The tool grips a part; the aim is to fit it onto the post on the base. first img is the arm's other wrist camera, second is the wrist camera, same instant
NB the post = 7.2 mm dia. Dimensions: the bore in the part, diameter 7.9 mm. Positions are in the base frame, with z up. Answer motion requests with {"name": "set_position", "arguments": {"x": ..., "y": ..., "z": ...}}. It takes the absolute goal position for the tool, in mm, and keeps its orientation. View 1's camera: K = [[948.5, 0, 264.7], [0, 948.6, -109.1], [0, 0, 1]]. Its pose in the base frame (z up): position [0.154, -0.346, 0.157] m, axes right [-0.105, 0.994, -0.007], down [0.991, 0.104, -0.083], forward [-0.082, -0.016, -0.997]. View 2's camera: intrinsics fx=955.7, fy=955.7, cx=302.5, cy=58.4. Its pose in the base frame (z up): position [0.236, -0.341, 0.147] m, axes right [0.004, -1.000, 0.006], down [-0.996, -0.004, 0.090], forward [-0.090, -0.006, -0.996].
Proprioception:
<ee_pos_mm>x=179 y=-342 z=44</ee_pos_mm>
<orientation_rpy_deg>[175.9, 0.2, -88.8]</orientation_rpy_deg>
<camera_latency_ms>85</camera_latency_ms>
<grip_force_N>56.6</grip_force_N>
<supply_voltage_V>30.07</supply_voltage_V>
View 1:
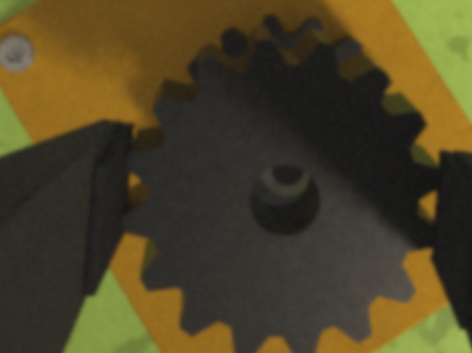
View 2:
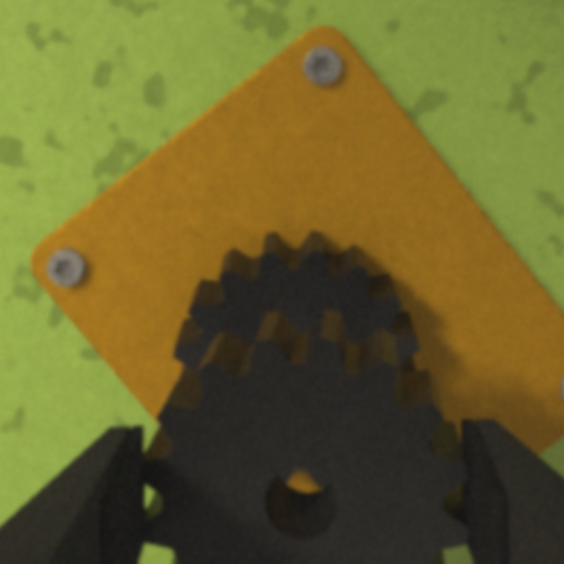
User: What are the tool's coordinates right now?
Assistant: x=179 y=-342 z=44
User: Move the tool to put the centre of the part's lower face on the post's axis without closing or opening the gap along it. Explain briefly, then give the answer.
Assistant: Now at x=179 y=-342 z=44
Move by x=0 y=1 z=0
x: 179 + 0 = 179
y: -342 + 1 = -341
z: 44 + 0 = 44
Final answer: {"name": "set_position", "arguments": {"x": 179, "y": -341, "z": 44}}
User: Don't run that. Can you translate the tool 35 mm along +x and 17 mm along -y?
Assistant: {"name": "set_position", "arguments": {"x": 214, "y": -359, "z": 44}}
